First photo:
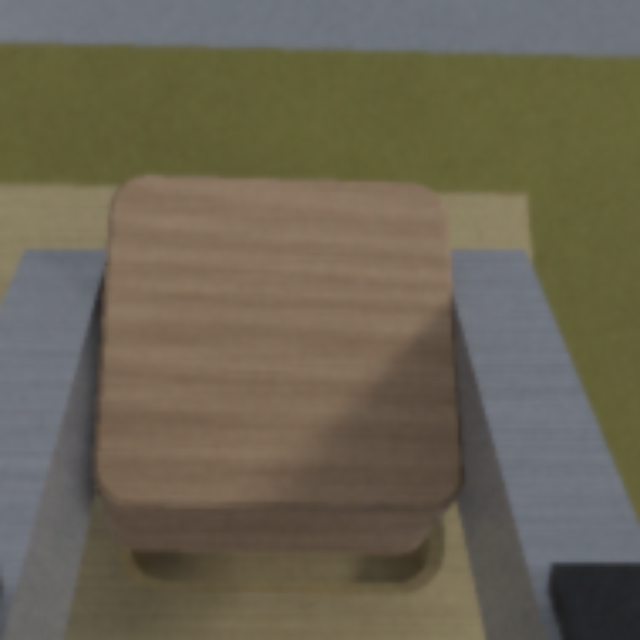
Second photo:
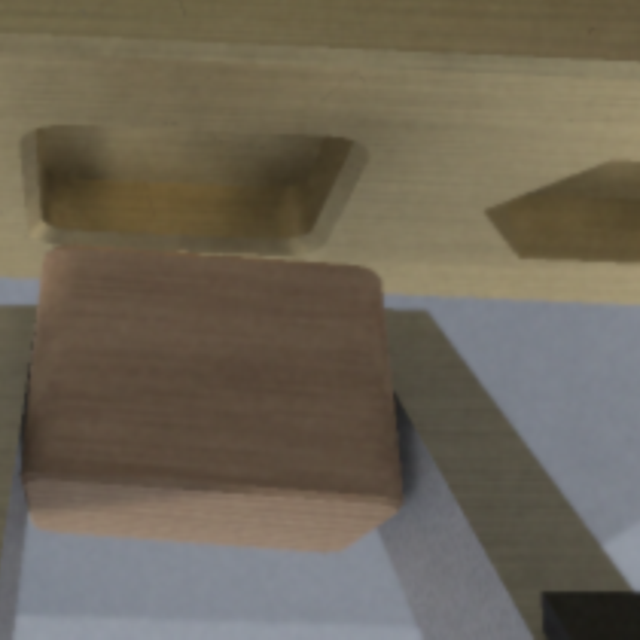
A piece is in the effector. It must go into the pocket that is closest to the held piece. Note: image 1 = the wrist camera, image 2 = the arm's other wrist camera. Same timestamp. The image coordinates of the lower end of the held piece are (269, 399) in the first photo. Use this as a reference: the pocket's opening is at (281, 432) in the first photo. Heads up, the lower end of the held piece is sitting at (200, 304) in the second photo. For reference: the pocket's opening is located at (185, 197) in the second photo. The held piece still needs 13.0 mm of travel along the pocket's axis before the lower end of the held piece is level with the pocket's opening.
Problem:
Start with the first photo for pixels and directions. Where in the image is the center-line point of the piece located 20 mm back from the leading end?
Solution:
(279, 339)

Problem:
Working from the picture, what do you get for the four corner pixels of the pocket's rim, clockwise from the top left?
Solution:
(143, 297), (419, 302), (432, 581), (126, 577)

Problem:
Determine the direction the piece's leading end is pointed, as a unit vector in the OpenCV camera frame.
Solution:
[-0.06, 0.40, 0.91]

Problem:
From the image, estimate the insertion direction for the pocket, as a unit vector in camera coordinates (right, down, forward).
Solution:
[-0.03, 0.40, 0.91]

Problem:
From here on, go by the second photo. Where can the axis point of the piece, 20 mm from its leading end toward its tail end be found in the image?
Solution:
(198, 497)

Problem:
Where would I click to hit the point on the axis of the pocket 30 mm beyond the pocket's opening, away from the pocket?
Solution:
(187, 465)

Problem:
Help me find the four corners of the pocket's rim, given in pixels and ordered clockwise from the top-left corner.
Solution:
(32, 129), (362, 143), (308, 253), (40, 241)

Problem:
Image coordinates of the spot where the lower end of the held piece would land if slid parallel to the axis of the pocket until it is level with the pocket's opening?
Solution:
(199, 198)

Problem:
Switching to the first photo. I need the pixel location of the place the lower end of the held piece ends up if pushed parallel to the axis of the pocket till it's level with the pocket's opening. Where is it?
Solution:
(267, 431)

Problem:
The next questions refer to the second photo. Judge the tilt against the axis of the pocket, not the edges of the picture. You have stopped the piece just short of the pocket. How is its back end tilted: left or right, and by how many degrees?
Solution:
Left, 2°

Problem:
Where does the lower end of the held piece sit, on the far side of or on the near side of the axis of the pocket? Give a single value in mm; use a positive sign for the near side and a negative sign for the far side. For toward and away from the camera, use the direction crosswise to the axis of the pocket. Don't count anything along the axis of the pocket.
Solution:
-0.3

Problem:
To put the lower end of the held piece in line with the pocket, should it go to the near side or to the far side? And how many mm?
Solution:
near side, 0.3 mm

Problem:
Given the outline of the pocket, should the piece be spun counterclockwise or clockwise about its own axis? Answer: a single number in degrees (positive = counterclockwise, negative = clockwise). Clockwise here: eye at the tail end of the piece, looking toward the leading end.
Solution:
0
